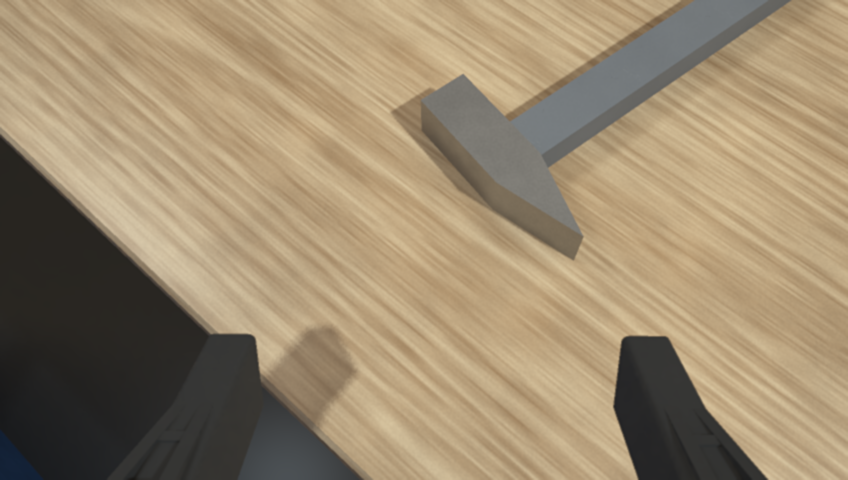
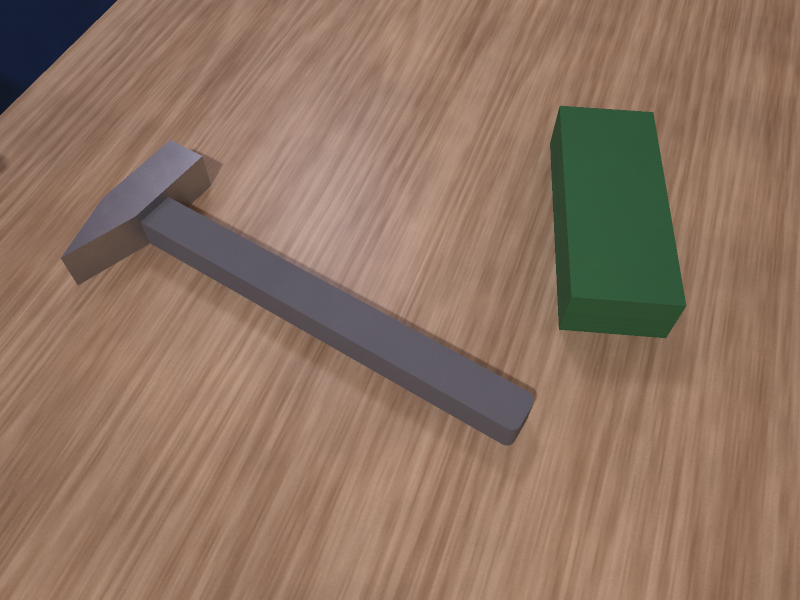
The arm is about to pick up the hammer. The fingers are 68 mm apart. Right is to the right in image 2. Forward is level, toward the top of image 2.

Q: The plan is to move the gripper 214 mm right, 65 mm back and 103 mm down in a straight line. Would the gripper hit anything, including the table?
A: Yes
